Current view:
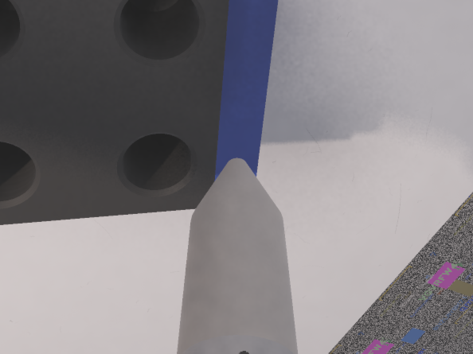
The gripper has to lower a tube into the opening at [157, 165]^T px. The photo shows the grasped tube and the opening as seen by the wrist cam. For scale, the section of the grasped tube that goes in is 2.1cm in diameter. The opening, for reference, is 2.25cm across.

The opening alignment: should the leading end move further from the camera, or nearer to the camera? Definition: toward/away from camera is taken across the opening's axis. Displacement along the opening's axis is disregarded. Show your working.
Leading end at [236, 165], opening at [157, 165]
Gap along the axis ≈ 27.7 mm
Pushed straight in, it lands at [218, 110]
Its miss has a component of 41.4 px nearer to the camera
Scale that way ≈ 2.59 px/mm
Offset = 41.4 / 2.59 = 16.0 mm
Answer: Further
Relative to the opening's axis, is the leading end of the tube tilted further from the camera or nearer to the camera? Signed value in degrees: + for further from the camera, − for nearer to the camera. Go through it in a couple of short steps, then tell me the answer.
If it were straight, the tube would be seen about 40° from end-on
It's seen about 43° from end-on
Its back end leans 43 - 40 = 3° further from the camera, so its leading end points nearer to the camera
Answer: -3
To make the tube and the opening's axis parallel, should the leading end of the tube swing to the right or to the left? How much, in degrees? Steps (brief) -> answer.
Leading end at [236, 165]
30 mm back along its center line: [237, 269]
If it were straight, that would be at [267, 258]
The difference has a component of 30.8 px to the left
At about 4.9 px/mm, that's 30.8 / 4.9 = 6.3 mm
Its back end leans asin(6.3 / 30) = 12° that way, so its leading end points to the right
Answer: 12 degrees left
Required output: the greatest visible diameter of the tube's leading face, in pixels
20
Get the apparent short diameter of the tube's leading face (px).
15
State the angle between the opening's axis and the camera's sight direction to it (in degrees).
38
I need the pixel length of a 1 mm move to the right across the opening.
3.2
